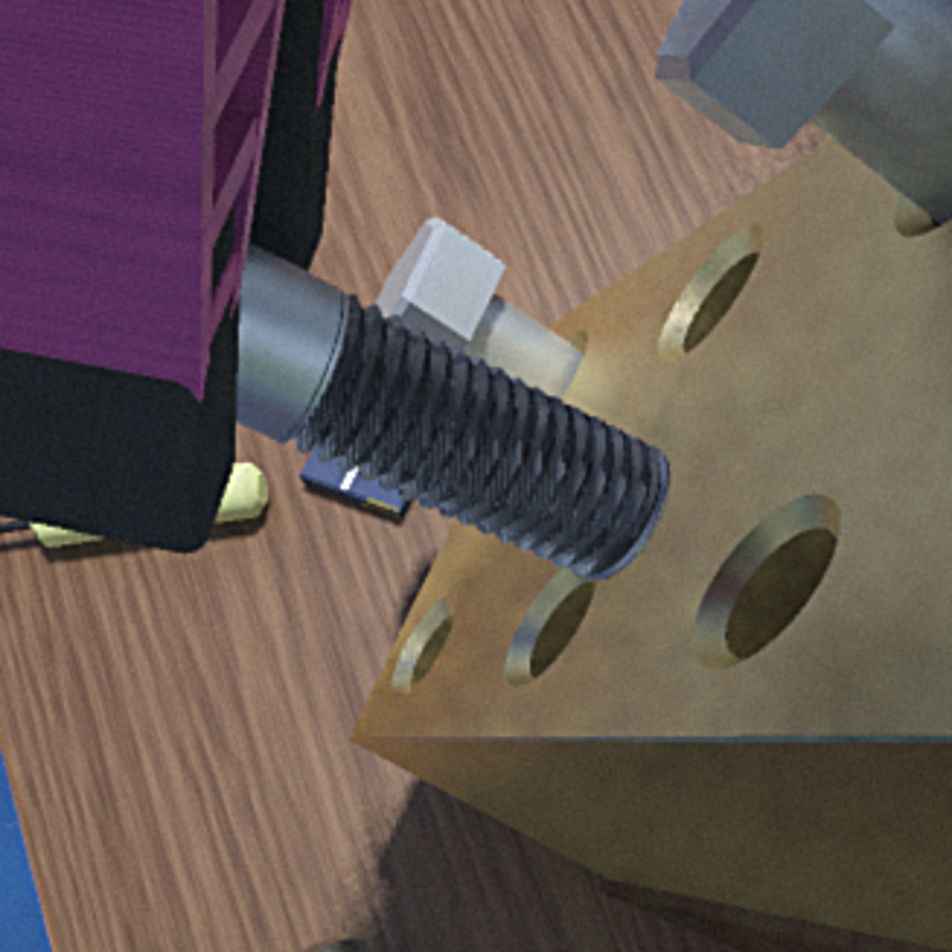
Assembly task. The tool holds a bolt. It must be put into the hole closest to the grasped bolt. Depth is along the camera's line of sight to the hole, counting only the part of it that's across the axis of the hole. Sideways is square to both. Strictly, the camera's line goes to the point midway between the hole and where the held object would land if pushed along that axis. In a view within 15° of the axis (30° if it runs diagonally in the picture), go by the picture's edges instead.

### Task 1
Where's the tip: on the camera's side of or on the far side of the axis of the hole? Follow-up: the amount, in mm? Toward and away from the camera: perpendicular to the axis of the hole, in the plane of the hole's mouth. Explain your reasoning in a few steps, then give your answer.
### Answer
Tip at [624, 516], hole at [761, 582]
Gap along the axis ≈ 12.1 mm
Pushed straight in, it lands at [733, 585]
Its miss has a component of 21.1 px away from the camera
Scale that way ≈ 5.44 px/mm
Offset = 21.1 / 5.44 = 3.9 mm
So: Far side, 3.9 mm
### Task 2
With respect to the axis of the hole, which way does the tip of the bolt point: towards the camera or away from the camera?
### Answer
Away
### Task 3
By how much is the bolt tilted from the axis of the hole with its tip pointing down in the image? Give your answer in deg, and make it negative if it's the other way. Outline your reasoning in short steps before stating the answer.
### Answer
Tip at [624, 516]
30 mm back along its center line: [316, 370]
If it were straight, that would be at [325, 324]
The difference has a component of 42.1 px down in the image
At about 13.99 px/mm, that's 42.1 / 13.99 = 3.0 mm
Its rear end leans asin(3.0 / 30) = 6° that way, so its tip points up in the image
So: -6
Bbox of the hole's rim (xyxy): [708, 516, 819, 647]
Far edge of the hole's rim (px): [733, 565]
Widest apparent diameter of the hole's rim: 158 px
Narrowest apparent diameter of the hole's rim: 68 px
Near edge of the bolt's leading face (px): [655, 535]
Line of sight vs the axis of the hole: 62°
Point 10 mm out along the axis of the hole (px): [670, 523]
